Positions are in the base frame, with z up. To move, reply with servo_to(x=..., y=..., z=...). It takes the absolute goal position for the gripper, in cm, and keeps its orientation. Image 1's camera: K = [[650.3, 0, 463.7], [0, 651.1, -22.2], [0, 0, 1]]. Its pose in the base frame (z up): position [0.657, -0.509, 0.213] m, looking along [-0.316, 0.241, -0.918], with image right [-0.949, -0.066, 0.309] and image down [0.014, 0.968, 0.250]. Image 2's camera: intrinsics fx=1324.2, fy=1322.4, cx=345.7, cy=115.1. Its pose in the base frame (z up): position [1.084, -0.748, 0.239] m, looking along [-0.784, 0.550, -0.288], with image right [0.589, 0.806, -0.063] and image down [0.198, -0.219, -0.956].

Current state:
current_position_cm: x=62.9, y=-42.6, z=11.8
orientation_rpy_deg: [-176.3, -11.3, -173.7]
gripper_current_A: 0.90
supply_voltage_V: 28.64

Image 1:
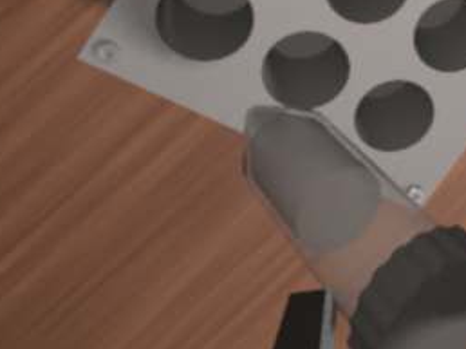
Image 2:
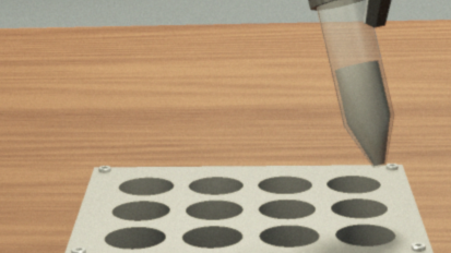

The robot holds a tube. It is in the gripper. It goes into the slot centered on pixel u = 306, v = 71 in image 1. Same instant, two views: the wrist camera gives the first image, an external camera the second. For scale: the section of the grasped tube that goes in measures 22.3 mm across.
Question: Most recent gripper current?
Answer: 0.90 A
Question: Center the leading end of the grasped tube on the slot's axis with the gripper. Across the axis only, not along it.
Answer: servo_to(x=61.6, y=-42.6, z=11.9)
